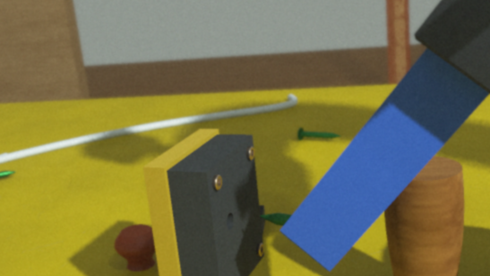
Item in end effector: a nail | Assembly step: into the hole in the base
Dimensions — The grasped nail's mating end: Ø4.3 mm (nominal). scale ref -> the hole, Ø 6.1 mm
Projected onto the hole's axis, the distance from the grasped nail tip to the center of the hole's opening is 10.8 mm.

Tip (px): (260, 216)
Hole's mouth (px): (230, 221)
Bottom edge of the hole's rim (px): (229, 230)
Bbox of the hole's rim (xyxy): [226, 212, 233, 230]
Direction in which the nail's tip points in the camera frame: [-0.87, -0.08, 0.48]
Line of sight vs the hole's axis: 67°
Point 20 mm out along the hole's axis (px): (284, 225)
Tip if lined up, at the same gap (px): (258, 223)
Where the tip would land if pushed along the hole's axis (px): (232, 214)
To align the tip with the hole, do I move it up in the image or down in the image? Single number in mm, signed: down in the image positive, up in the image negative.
2.6
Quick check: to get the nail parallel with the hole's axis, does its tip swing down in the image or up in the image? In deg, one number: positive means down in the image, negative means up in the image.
4
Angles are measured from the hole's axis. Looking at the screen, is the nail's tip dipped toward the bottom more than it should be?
No
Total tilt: 6°
